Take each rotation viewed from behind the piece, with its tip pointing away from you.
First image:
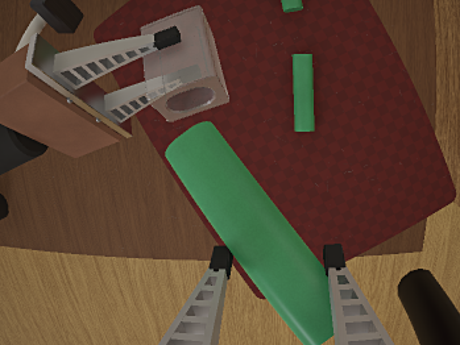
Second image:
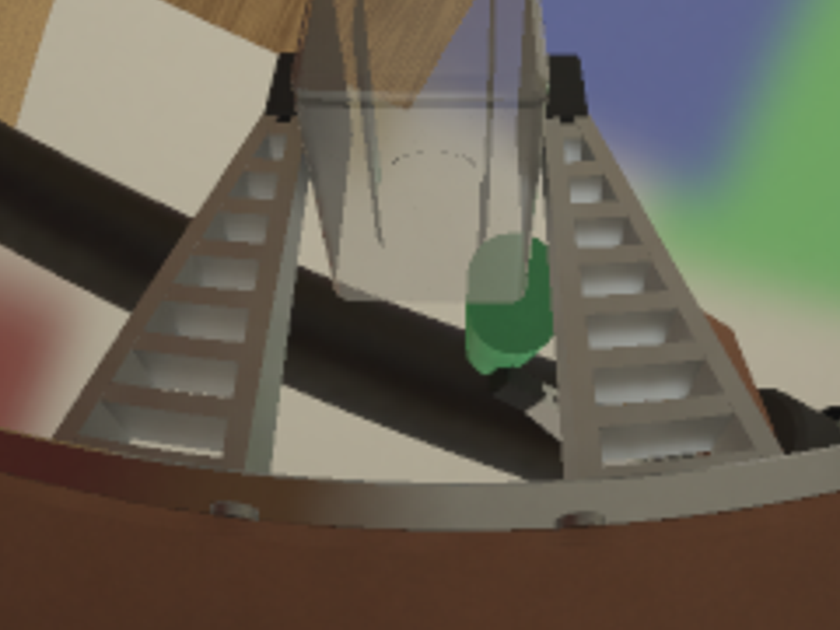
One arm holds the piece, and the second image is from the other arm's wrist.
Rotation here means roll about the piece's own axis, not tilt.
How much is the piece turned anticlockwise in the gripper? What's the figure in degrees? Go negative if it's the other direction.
1
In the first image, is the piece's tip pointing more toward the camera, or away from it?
Away
